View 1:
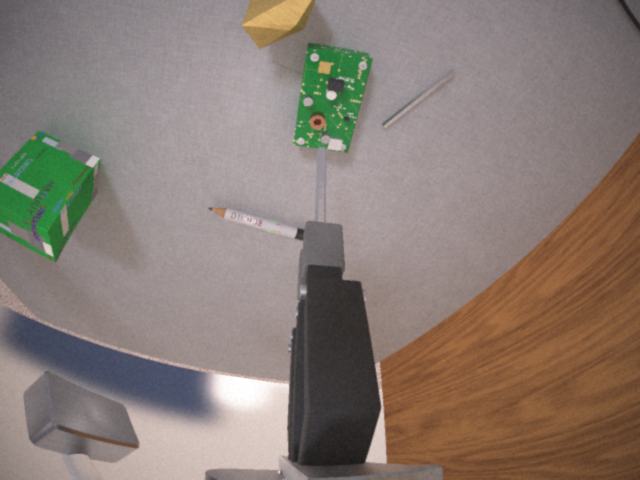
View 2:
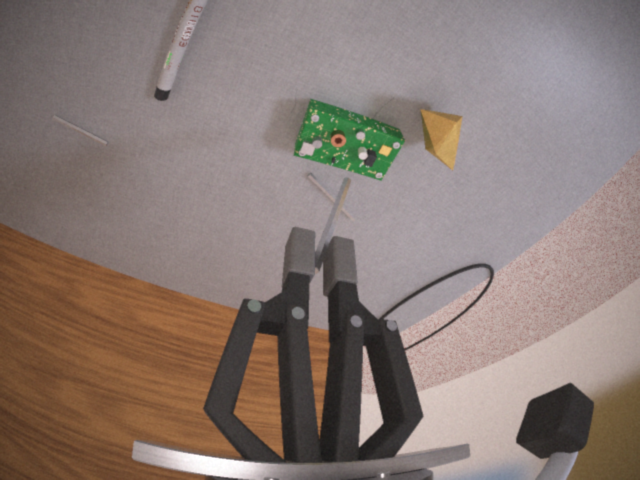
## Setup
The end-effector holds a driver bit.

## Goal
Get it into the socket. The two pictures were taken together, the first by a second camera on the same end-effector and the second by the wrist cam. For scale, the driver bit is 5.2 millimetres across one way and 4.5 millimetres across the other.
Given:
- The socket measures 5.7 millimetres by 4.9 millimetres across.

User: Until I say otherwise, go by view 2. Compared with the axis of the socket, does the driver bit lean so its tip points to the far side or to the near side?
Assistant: Far side
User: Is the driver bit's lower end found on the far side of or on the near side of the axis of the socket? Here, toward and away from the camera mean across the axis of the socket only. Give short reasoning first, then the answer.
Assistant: View 2: tip at x=347, y=180, socket at x=338, y=140
View 1: tip at x=321, y=149, socket at x=317, y=122
Let g be the gap along the axis, d the offset away from view 2's camera, and s the offset to the right in view 2
s ≈ 2.8 mm
In view 2 it looks 23.9 mm out along the axis: 0.5 g + 0.87 d - 0.01 s = 23.9
In view 1 it looks 15.0 mm out along the axis: 0.44 g - 0.28 d - 0.85 s = 15.0
Solving: g = 41.7 mm, d = 3.5 mm
Final answer: Far side
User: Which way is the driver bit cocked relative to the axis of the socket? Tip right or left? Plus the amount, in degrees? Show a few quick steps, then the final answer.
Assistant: Tip at x=347, y=180
50 mm back along its center line: x=326, y=236
If it were straight, that would be at x=354, y=244
The difference has a component of 26.9 px left
At about 2.11 px/mm, that's 26.9 / 2.11 = 12.7 mm
Its rear end leans asin(12.7 / 50) = 15° that way, so its tip points right
Final answer: Right, 15°
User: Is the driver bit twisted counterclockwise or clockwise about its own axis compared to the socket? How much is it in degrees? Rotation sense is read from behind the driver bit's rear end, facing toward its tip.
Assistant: Hard to tell from this view: somewhere between 15° clockwise and 16° counterclockwise. I'd look again from closer, or from another side.
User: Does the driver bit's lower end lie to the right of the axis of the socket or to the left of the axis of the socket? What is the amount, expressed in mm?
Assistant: Right, 2.8 mm
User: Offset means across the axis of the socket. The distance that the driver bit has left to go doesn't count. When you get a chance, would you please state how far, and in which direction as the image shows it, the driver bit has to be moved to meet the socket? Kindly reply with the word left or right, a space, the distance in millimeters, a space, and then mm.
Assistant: left 2.8 mm
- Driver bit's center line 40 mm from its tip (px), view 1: x=320, y=211
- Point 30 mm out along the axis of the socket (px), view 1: x=317, y=144
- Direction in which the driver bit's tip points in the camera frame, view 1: [0.02, -0.91, 0.41]
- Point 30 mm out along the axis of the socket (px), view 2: x=340, y=164
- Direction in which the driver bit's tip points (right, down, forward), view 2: [0.27, -0.69, 0.67]
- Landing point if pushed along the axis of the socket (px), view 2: x=342, y=144
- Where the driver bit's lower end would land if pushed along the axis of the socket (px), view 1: x=321, y=117
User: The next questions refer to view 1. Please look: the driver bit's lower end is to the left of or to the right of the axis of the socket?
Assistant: Right
